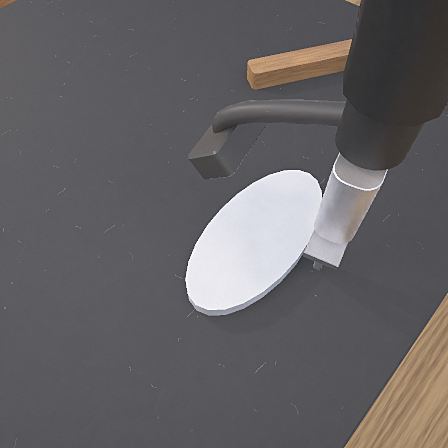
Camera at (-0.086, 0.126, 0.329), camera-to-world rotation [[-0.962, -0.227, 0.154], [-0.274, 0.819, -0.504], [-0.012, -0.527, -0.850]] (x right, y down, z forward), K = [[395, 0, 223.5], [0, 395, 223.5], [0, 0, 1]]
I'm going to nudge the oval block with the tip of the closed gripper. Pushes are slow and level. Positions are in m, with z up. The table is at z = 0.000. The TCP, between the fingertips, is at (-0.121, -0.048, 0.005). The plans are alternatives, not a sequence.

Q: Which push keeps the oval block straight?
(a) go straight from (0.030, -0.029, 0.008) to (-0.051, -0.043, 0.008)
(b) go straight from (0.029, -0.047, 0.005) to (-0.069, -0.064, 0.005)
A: (b)

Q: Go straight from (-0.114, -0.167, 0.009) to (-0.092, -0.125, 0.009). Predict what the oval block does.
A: It slides along with almost no turn.

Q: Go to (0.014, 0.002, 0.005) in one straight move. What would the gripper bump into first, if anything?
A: The oval block

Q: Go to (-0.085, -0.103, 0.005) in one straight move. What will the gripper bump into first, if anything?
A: The oval block
